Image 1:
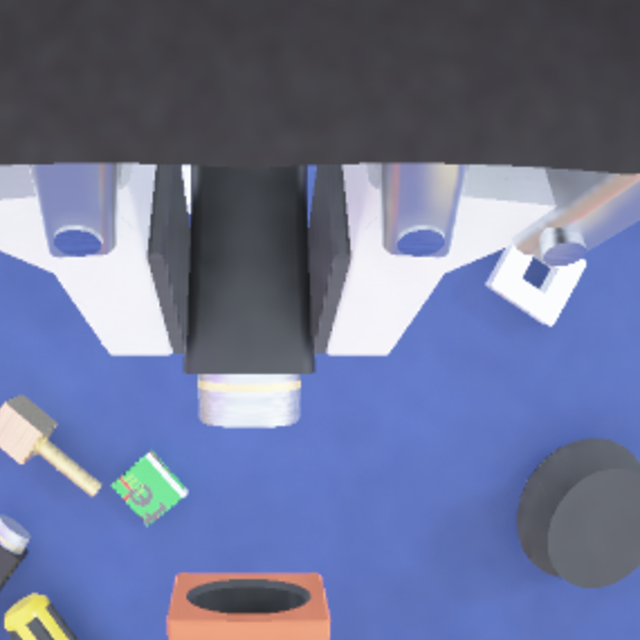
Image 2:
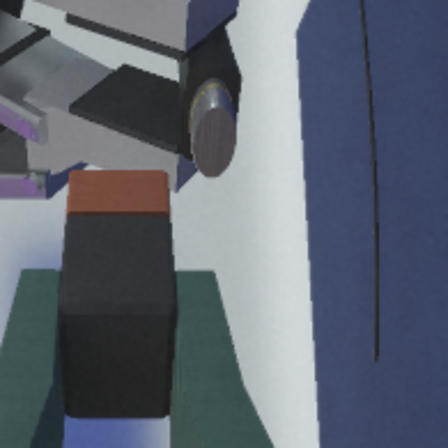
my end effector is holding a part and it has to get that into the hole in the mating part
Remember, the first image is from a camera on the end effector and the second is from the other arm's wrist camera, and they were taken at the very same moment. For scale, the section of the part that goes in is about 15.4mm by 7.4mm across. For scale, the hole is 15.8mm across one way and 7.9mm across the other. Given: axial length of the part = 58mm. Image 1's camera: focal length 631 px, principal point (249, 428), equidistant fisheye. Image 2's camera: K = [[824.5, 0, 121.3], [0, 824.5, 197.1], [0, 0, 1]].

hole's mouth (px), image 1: (248, 595)
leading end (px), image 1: (249, 420)
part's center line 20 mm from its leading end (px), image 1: (249, 287)
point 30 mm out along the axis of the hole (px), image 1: (248, 383)
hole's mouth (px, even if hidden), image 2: (118, 227)
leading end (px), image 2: (214, 143)
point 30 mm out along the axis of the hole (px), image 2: (119, 112)
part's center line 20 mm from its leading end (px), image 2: (205, 80)
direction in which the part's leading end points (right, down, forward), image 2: [0.00, 0.64, -0.77]
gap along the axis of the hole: 21 mm
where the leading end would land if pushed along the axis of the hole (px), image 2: (227, 227)
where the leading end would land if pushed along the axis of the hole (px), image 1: (249, 545)
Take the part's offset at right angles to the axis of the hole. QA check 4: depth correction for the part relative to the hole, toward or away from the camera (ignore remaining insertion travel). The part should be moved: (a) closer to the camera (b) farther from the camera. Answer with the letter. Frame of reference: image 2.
a
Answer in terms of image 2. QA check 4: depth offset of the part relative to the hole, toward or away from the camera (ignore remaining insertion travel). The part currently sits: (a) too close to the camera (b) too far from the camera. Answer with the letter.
b
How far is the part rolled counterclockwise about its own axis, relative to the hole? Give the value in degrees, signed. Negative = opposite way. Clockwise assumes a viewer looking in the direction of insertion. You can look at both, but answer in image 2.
0
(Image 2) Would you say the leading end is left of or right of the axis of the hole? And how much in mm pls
16 mm right
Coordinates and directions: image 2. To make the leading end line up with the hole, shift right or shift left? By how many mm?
16 mm left
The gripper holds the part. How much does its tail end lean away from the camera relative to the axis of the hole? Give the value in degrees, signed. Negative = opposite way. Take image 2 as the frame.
0
